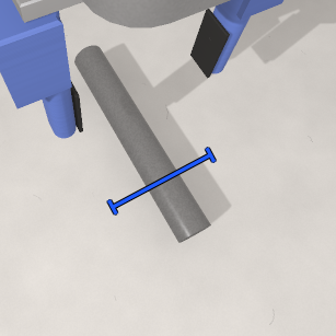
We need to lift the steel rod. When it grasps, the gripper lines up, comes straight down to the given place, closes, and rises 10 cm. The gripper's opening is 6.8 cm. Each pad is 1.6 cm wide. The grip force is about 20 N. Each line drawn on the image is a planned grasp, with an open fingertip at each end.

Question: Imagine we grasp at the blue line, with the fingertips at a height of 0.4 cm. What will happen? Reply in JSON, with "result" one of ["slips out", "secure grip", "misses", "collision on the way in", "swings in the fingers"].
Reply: {"result": "secure grip"}
